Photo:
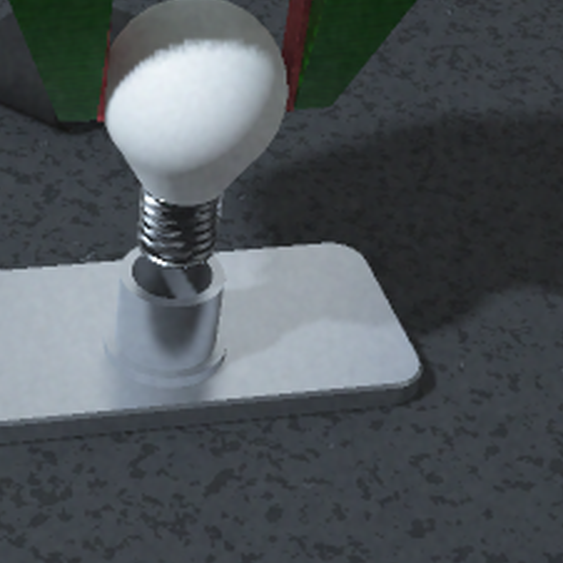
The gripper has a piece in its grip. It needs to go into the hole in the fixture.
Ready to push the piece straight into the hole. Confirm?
Yes. It's lined up and straight, so guide it straight in.
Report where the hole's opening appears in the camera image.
[172, 272]
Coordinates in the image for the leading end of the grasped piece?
[175, 245]
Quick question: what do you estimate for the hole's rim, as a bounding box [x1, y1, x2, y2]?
[131, 247, 212, 299]
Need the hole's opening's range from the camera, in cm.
25.2 cm
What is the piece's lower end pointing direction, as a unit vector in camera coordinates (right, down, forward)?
[0.00, 0.76, 0.66]
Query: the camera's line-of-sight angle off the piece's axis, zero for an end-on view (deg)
52.1°
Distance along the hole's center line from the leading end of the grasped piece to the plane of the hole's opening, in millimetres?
6 mm
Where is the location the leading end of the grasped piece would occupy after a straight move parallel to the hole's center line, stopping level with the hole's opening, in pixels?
[173, 273]
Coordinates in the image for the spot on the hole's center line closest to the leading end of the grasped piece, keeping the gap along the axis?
[175, 245]
